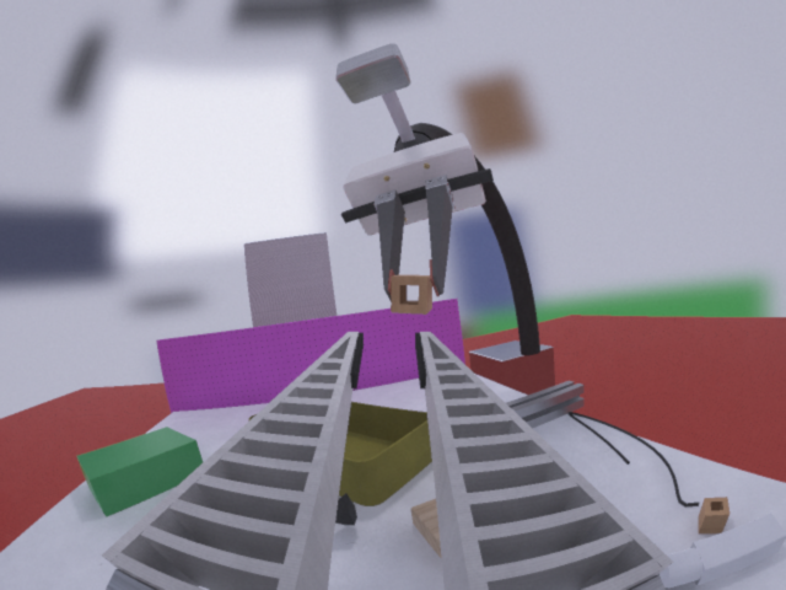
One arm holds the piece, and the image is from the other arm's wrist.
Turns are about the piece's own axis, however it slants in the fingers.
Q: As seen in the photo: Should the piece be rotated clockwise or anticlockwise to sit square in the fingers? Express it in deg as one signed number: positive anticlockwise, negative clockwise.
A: 15.0
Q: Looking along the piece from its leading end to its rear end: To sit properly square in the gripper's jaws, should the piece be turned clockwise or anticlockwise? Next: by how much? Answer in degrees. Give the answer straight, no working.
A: 15.0° anticlockwise
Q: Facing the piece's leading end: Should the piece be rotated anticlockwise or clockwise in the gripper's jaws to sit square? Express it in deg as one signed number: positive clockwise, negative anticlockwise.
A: -15.0
